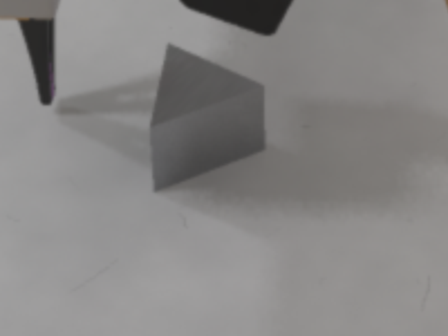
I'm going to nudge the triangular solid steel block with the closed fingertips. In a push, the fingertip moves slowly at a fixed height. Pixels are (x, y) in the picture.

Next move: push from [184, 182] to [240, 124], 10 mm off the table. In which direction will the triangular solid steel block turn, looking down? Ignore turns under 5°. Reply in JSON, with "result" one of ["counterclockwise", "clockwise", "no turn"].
{"result": "counterclockwise"}
